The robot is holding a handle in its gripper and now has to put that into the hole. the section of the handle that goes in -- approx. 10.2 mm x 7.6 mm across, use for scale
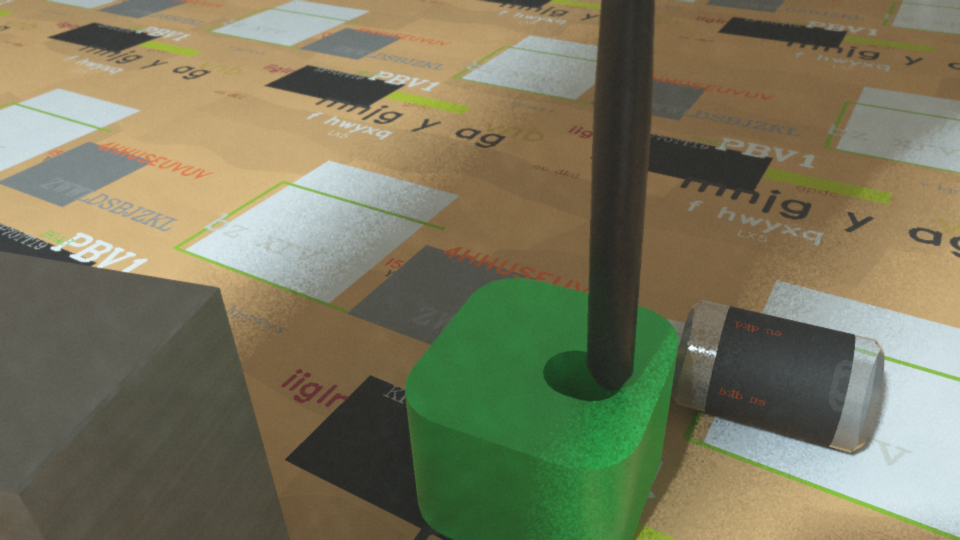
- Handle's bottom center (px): (608, 381)
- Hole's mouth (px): (583, 374)
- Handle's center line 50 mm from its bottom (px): (619, 168)
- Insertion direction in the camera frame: [0.03, 0.82, 0.57]
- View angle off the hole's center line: 47°
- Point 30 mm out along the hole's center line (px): (590, 258)
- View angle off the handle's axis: 47°
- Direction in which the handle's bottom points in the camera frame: [0.06, 0.83, 0.56]
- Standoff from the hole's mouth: 0.2 mm
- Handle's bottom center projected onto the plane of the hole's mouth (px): (608, 382)
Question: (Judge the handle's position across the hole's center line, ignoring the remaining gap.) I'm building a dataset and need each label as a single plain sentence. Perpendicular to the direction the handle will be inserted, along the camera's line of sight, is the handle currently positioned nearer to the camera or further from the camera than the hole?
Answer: It is positioned nearer to the camera.
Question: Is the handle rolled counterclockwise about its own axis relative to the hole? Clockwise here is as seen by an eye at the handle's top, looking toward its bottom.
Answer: No
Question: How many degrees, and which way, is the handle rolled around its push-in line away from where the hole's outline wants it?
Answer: 22° clockwise.
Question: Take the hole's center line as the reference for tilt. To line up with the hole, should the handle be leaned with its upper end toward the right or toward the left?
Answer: Its upper end should be leaned toward the right.
